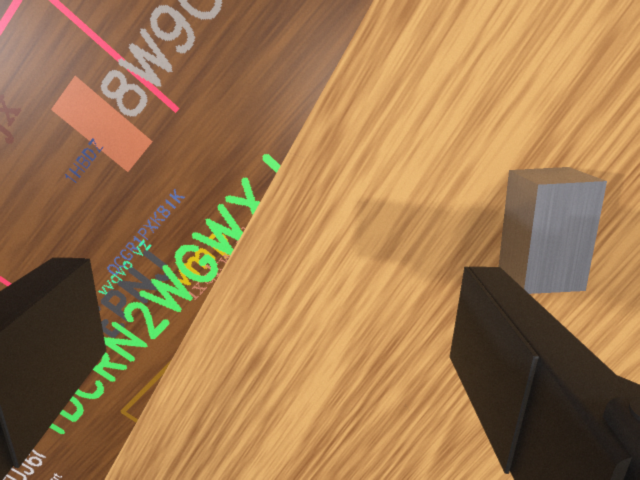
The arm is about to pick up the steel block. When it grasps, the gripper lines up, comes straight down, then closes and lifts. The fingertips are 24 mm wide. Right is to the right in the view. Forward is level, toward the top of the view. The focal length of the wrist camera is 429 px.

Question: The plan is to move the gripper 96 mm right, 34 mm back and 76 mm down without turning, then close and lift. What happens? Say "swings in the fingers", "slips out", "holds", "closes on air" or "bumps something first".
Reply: holds

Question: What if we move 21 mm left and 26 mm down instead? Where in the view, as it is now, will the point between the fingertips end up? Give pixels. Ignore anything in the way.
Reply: [212, 263]

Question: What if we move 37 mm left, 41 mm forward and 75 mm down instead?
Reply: [185, 100]

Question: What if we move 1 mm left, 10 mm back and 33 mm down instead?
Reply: [285, 281]
